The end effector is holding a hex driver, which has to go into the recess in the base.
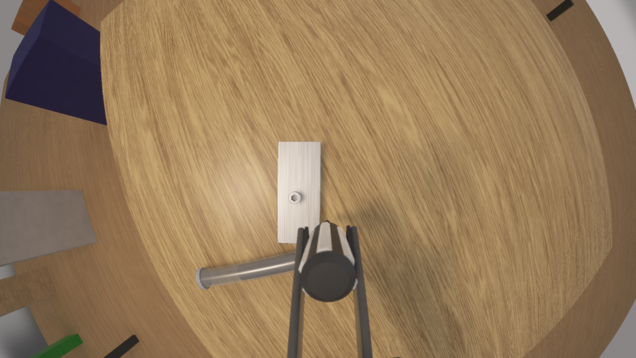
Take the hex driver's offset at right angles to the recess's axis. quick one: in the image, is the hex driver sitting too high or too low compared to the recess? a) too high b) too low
b

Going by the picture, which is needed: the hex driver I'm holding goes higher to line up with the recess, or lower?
higher

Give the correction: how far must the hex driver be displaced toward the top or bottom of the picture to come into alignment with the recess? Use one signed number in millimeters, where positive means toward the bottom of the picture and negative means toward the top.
-22.7 mm

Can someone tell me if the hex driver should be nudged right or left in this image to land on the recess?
It should be nudged left.

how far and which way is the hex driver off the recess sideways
30.8 mm right
